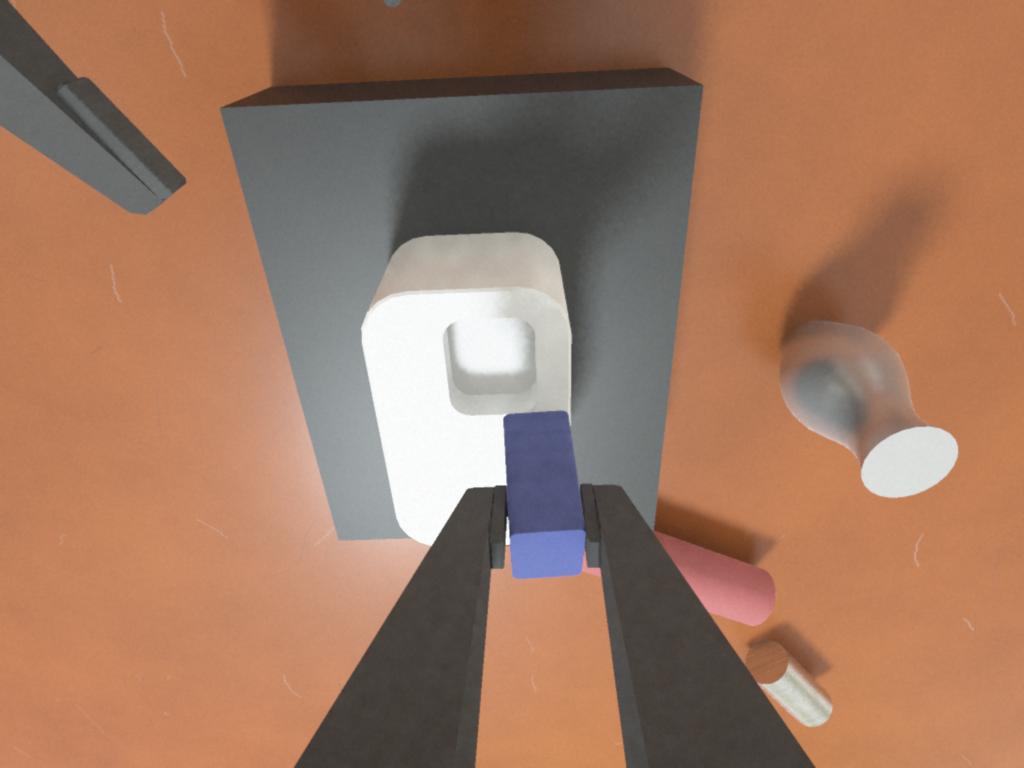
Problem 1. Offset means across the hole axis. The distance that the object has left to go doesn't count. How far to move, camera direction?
11 mm toward the camera.
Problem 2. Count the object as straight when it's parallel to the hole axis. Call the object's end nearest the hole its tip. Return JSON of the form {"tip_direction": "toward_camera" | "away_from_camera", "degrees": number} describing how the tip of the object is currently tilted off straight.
{"tip_direction": "toward_camera", "degrees": 15}
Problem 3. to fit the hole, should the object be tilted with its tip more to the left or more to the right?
right
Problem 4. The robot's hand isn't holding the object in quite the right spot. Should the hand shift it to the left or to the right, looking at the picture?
It should shift it to the left.
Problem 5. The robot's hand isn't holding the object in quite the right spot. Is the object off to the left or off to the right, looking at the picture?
It's off to the right.
